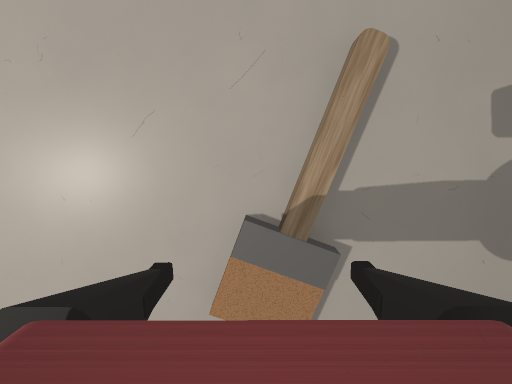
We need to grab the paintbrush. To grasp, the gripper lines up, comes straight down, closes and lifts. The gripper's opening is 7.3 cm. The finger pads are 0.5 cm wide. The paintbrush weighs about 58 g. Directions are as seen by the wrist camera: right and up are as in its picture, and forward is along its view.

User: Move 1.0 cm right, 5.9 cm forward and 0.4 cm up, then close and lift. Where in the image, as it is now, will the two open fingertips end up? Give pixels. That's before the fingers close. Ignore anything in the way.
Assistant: (218, 235) and (330, 234)

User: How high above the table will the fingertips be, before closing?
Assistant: 0.8 cm

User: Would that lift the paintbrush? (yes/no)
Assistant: yes

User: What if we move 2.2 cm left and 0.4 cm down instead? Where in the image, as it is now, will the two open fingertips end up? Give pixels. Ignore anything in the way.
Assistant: (121, 281) and (297, 280)

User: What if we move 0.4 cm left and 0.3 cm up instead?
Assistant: (163, 263) and (340, 263)
